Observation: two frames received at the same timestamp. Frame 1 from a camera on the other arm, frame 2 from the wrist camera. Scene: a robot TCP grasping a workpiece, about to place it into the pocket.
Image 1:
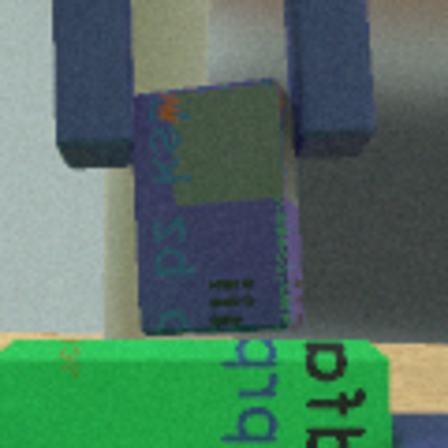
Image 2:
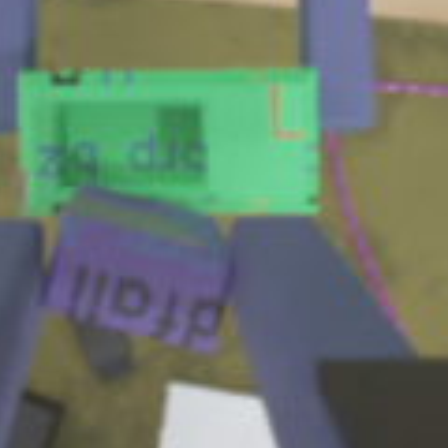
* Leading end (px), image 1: [224, 333]
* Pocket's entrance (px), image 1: [233, 339]
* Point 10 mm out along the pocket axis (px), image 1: [232, 265]
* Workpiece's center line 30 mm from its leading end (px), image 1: [214, 135]
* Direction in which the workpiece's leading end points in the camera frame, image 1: [0.04, 1.00, -0.05]
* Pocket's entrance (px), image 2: [131, 146]
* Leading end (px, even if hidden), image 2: [136, 234]
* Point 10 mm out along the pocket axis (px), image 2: [128, 151]
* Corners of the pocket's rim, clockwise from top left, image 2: [60, 107], [202, 105], [203, 185], [61, 186]
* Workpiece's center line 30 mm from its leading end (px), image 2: [137, 273]
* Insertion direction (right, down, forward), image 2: [0.03, 0.00, 1.00]
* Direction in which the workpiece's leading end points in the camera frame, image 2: [-0.02, 0.01, 1.00]
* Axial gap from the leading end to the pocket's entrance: 1 mm
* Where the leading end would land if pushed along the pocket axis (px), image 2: [137, 233]
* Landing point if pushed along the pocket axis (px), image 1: [224, 339]

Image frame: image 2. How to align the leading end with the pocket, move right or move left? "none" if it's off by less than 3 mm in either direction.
none

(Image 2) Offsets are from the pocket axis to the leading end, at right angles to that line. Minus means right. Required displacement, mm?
1 mm

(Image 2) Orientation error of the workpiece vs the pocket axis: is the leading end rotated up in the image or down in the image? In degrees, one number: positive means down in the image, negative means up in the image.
0

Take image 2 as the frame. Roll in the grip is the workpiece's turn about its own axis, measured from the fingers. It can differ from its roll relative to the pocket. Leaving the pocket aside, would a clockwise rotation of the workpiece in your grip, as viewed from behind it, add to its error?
Yes

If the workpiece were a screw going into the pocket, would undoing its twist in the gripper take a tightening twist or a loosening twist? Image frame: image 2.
It would take a loosening twist of 16 degrees.

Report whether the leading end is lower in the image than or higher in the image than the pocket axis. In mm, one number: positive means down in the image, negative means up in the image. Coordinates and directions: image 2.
14

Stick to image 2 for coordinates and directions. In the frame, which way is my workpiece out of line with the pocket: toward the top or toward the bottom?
bottom

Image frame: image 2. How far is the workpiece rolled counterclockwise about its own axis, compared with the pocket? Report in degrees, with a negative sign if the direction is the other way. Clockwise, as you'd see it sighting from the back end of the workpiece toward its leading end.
-16

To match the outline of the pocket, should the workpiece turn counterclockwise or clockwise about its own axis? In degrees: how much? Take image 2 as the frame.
Counterclockwise, 16°

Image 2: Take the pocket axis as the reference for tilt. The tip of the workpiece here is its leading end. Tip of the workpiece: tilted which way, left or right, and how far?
3° to the left
